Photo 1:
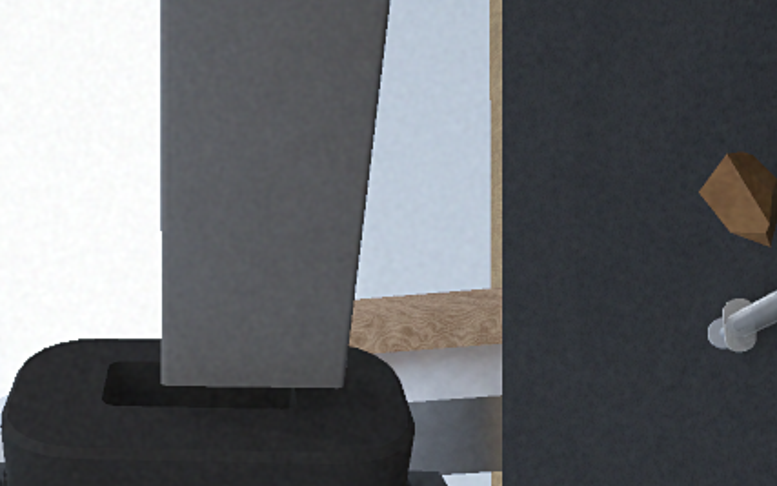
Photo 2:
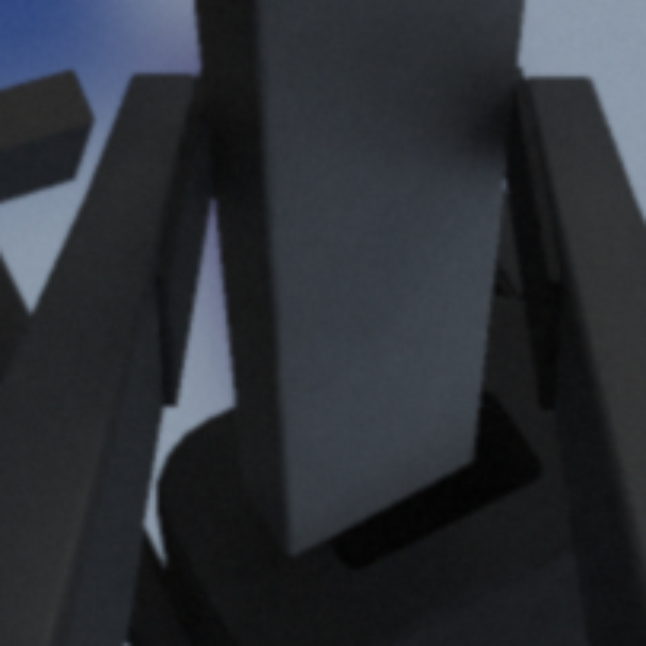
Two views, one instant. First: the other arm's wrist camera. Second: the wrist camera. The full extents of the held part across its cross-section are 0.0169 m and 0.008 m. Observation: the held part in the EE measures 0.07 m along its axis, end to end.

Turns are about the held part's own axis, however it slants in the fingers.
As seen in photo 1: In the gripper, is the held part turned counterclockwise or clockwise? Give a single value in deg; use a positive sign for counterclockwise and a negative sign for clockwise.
31.1

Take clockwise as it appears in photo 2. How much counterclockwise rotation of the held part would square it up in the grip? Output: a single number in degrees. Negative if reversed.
-31.1

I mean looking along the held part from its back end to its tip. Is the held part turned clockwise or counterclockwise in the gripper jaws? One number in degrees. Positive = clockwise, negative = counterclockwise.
-31.1
